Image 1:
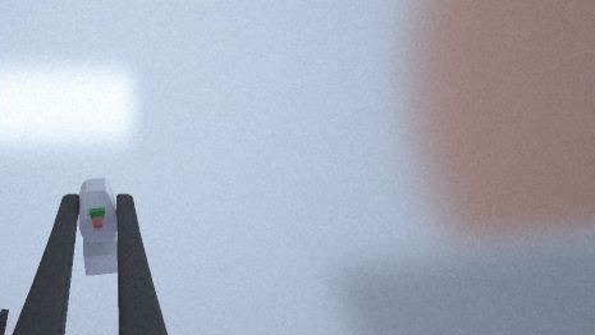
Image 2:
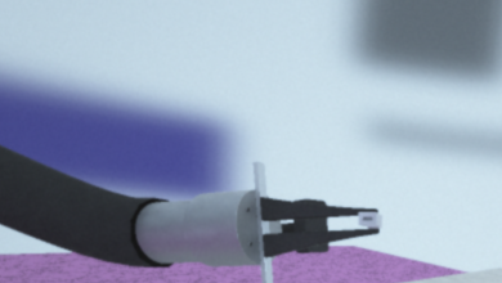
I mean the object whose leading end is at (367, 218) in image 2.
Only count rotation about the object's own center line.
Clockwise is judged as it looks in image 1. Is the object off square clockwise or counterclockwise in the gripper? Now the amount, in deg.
counterclockwise, 4 degrees

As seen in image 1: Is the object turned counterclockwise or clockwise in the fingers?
counterclockwise

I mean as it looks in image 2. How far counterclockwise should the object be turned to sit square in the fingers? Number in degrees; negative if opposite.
+4

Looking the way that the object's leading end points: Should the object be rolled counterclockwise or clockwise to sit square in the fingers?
clockwise
